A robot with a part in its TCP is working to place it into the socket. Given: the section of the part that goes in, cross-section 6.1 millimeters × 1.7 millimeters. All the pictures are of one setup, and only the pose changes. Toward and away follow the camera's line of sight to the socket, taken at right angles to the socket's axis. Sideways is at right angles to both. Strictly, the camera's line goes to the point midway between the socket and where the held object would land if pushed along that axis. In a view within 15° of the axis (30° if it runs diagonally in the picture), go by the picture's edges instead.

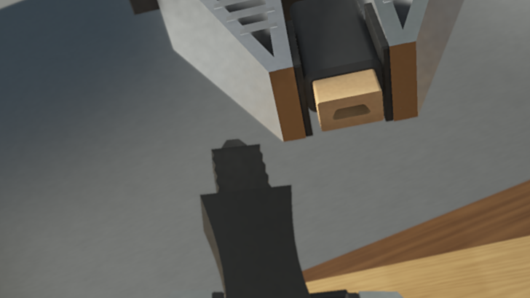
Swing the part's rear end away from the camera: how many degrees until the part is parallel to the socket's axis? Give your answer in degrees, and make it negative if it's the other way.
6.0
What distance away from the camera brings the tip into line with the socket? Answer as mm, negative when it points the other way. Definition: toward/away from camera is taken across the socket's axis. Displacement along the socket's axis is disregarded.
-2
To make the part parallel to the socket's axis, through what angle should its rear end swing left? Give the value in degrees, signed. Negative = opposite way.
5.8
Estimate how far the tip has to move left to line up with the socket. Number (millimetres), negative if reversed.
-22

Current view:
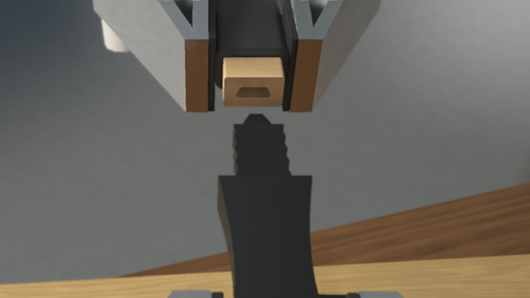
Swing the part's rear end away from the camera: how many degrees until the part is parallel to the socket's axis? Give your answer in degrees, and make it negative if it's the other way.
0.0
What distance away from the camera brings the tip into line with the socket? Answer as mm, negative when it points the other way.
0
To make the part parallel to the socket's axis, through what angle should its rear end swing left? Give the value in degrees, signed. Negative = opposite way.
0.0
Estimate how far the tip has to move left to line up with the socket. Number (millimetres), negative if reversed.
0

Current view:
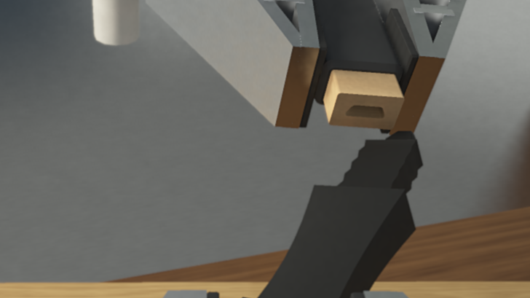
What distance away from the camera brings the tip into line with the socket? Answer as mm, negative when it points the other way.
-7
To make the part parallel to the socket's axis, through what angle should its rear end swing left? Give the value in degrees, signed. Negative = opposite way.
-28.6
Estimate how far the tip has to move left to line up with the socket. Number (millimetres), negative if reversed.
5

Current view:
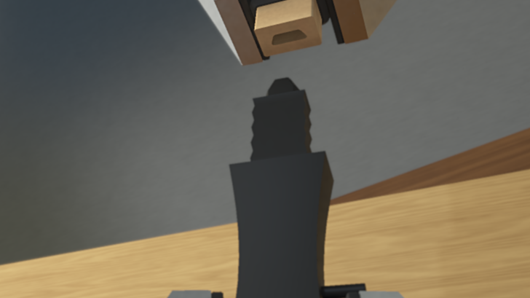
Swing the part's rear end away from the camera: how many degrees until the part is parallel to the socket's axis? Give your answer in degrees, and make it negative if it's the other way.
-2.4
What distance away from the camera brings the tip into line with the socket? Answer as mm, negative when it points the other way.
2
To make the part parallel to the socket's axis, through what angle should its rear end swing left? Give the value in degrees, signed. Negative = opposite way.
2.6
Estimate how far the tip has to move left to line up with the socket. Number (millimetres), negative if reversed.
-1

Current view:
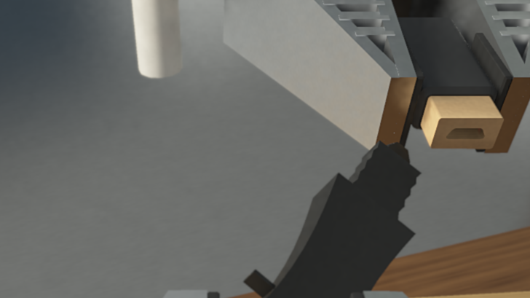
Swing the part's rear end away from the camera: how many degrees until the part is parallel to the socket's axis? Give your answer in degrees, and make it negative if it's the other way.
17.6
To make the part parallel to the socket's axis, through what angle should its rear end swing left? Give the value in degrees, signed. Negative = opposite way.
-25.9
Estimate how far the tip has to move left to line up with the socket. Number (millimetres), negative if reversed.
-11

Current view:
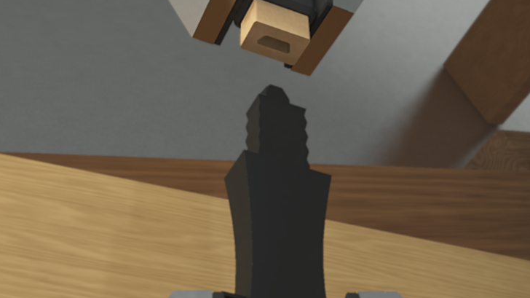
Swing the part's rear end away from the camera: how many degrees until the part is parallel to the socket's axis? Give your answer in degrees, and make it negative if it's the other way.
0.2
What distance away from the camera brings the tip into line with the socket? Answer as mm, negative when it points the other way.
0
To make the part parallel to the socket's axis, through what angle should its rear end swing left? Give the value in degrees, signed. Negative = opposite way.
-0.1
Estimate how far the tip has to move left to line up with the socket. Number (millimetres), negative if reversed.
0

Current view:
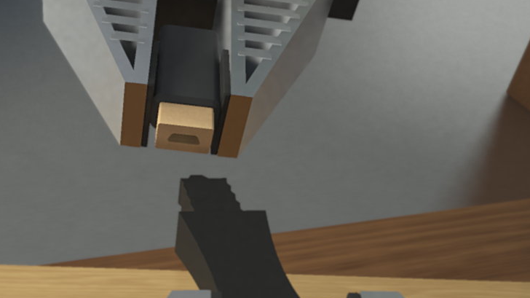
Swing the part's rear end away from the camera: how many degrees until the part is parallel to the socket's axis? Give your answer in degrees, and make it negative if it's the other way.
18.2
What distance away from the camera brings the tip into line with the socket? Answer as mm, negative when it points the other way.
0
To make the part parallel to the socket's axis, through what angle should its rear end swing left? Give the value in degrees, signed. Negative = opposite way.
11.7
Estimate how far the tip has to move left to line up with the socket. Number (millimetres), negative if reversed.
3
